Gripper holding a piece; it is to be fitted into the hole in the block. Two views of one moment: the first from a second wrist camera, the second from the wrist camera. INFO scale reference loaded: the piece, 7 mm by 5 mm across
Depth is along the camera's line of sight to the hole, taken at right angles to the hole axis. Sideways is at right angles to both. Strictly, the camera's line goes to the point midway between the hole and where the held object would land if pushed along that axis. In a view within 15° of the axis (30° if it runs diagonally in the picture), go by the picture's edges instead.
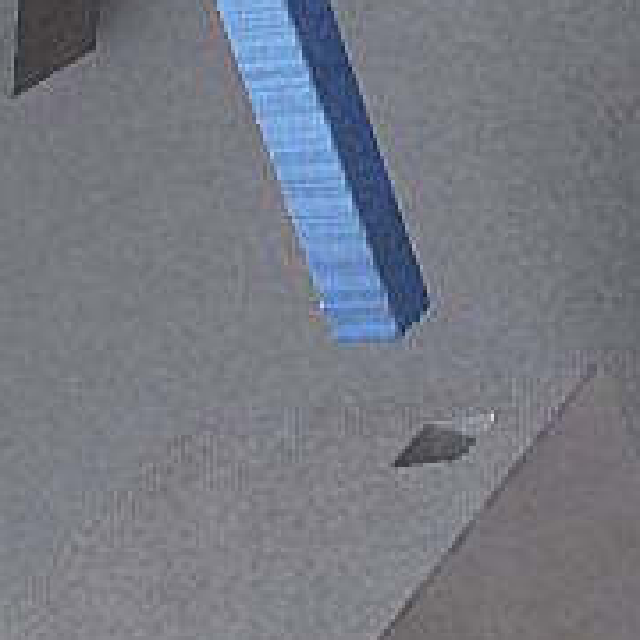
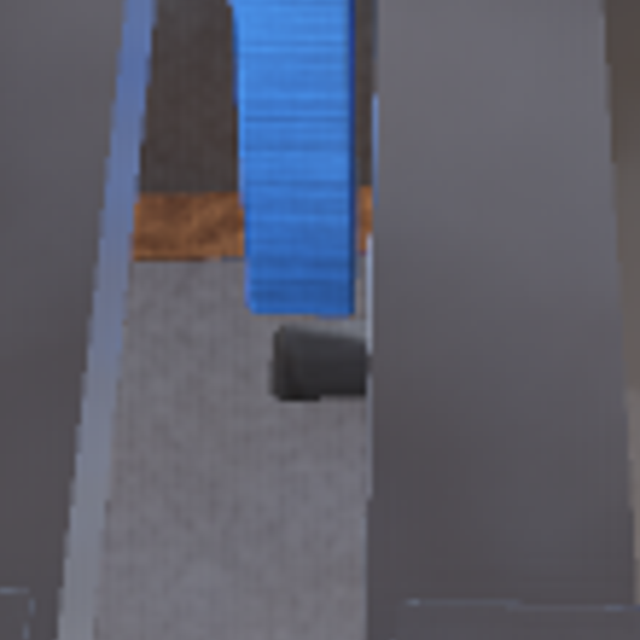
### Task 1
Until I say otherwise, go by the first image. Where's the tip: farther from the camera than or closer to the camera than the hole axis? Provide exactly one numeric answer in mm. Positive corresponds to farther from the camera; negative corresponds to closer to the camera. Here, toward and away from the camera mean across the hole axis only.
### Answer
-0.6

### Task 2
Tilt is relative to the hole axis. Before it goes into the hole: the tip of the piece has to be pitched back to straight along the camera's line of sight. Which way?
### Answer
Toward the lens

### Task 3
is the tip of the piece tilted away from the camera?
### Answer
yes

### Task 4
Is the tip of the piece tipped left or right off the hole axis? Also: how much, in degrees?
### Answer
Left, 4 degrees

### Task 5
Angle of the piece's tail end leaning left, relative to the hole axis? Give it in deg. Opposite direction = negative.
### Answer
-4
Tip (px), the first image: (384, 325)
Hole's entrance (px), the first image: (443, 440)
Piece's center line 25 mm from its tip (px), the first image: (291, 56)
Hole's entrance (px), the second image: (328, 360)
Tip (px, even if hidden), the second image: (303, 284)
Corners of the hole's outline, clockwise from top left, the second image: (274, 323), (387, 319), (384, 398), (269, 401)
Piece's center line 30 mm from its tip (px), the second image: (295, 37)
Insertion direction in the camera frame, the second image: [0.13, 0.70, 0.70]
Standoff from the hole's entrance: 11.6 mm
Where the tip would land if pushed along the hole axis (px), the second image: (327, 372)
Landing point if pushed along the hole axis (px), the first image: (436, 447)
